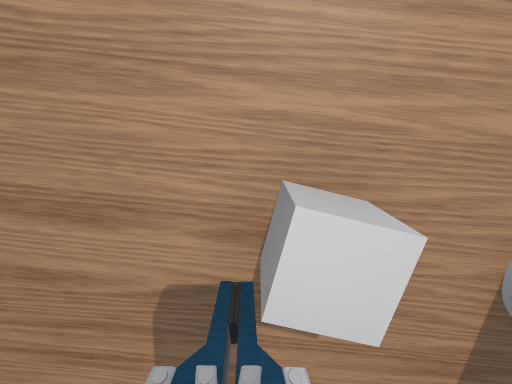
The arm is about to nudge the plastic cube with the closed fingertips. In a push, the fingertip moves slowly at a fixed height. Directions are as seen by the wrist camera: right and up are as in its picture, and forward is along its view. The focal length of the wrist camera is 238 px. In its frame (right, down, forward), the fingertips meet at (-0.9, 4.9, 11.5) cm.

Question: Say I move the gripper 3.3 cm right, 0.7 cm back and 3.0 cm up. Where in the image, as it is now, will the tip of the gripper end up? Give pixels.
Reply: (308, 234)

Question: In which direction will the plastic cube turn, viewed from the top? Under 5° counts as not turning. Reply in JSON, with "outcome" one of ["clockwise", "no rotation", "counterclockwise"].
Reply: {"outcome": "clockwise"}

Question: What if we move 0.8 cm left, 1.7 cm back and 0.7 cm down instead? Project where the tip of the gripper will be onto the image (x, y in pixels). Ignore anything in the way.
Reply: (214, 326)
